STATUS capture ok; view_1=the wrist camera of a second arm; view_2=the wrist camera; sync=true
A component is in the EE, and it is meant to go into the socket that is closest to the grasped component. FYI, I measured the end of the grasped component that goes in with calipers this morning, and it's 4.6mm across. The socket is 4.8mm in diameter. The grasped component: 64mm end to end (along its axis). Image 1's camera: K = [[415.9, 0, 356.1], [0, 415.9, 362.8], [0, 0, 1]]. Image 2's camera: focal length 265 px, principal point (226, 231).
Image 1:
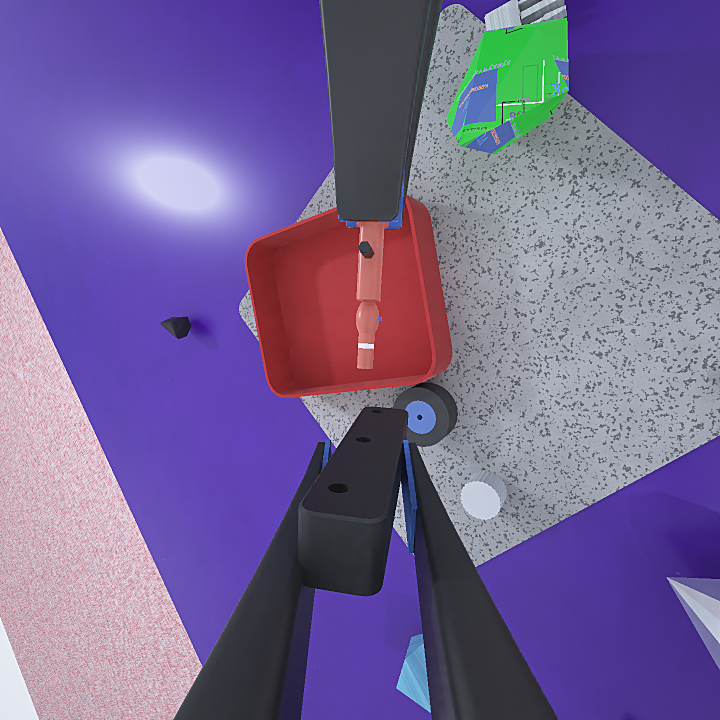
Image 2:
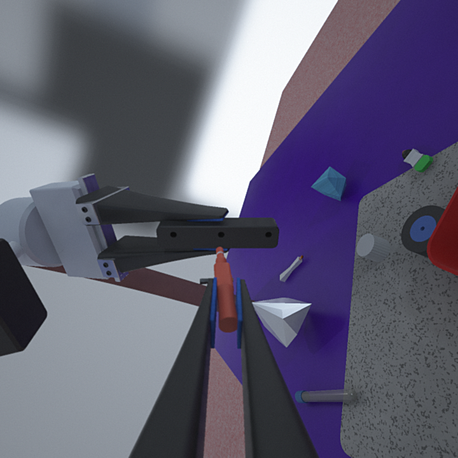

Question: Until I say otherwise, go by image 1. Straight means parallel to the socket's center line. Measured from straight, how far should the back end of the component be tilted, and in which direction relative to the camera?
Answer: 4°, toward the camera
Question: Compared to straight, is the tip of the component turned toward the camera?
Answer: Yes
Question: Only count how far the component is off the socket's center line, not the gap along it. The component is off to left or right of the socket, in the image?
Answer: Left
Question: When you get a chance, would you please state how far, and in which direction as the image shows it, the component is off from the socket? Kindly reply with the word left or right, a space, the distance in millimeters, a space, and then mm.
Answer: left 1 mm
